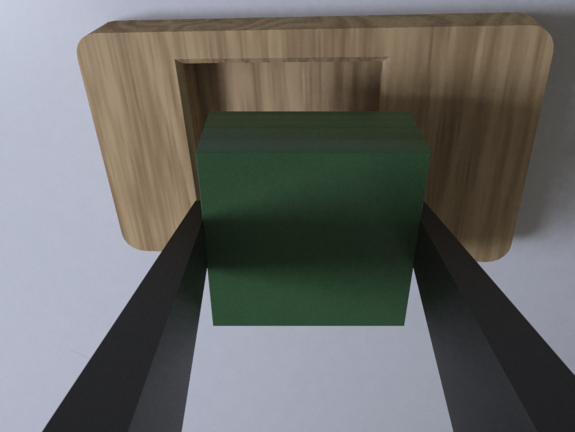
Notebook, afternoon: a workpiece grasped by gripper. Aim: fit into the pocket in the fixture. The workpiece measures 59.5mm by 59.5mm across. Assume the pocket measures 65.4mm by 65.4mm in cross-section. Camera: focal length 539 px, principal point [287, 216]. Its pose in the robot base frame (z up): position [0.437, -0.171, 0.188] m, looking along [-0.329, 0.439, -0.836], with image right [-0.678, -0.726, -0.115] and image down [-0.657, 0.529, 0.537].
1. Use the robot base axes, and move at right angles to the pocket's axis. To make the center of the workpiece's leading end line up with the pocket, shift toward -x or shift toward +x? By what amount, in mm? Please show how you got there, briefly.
Move to the right ≈ -10.6 mm, along [-0.80, -0.60, 0.00]
Move away from the viewer ≈ -2.9 mm, along [-0.60, 0.80, 0.00]
x: -10.6 × -0.8 + -2.9 × -0.6 = 10.2 mm
Answer: 10.2 mm +x
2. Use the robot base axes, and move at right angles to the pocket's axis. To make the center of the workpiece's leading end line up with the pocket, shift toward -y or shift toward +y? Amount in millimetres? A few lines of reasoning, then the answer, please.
Move to the right ≈ -10.6 mm, along [-0.80, -0.60, 0.00]
Move away from the viewer ≈ -2.9 mm, along [-0.60, 0.80, 0.00]
y: -10.6 × -0.6 + -2.9 × 0.8 = 4.0 mm
Answer: 4.0 mm +y
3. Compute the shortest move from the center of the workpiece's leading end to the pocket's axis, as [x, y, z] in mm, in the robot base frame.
[10.2, 4.0, 0.0]
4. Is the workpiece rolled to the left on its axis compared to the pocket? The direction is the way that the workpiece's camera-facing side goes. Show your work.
Across its leading end, its midline runs from [216, 197] to [398, 197]
Matched to the pocket, that would run from [216, 201] to [399, 194]
So it's rolled about 3° to the right
Answer: No
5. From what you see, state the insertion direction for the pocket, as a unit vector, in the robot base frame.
[0.00, 0.00, -1.00]
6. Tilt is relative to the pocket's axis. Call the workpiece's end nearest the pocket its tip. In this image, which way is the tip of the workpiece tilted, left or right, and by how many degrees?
Left, 6 degrees
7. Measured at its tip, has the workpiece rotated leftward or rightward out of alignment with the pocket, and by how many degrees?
Leftward, 6°
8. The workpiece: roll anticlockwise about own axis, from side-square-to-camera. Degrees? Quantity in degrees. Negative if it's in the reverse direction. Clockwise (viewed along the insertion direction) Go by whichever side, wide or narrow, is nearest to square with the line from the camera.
-4
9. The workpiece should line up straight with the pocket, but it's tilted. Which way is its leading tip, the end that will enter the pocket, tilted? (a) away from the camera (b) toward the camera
a
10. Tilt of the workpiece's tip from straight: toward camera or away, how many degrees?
Away, 2°
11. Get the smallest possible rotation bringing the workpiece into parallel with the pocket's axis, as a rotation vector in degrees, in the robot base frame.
[-5, 4, 0]
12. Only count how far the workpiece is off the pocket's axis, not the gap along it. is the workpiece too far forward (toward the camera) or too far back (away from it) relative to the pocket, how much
too far back, 2.9 mm
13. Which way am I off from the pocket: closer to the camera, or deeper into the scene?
Deeper into the scene.
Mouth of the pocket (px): [284, 156]
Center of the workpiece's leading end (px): [307, 197]
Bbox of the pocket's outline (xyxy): [181, 63, 382, 234]
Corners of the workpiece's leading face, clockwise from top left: [209, 111], [409, 111], [389, 270], [222, 270]
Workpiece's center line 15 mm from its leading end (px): [309, 222]
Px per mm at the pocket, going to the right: 2.8
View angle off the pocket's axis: 27 degrees
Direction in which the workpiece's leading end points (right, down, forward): [0.00, -0.53, 0.85]
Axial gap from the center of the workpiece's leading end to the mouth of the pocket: 19.9 mm
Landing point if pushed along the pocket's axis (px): [312, 169]
